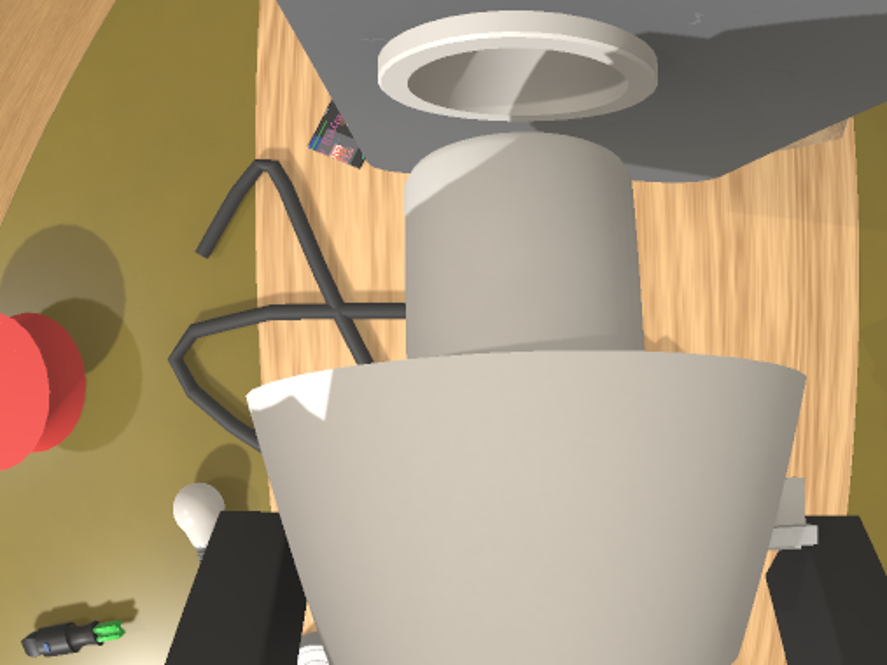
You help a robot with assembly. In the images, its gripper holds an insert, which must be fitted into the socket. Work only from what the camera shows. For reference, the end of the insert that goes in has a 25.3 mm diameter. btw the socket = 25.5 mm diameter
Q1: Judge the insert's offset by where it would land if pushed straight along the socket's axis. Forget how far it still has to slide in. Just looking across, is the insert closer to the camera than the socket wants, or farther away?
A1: closer
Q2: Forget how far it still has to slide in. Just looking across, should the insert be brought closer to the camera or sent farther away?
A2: farther away
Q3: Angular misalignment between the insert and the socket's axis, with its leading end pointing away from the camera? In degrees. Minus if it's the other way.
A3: +12
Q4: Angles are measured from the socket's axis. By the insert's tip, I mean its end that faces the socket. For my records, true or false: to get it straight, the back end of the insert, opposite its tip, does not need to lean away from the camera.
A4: False
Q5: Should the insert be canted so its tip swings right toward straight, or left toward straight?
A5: Right
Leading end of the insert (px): [518, 179]
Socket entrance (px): [517, 86]
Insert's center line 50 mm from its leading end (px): [533, 633]
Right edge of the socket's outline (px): [626, 90]
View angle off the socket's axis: 72 degrees
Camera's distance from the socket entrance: 8.7 cm
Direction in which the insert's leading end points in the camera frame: [-0.03, -1.00, -0.01]
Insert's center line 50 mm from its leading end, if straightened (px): [512, 604]
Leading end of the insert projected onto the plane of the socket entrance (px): [518, 81]
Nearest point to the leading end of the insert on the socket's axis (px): [517, 182]
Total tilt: 12 degrees
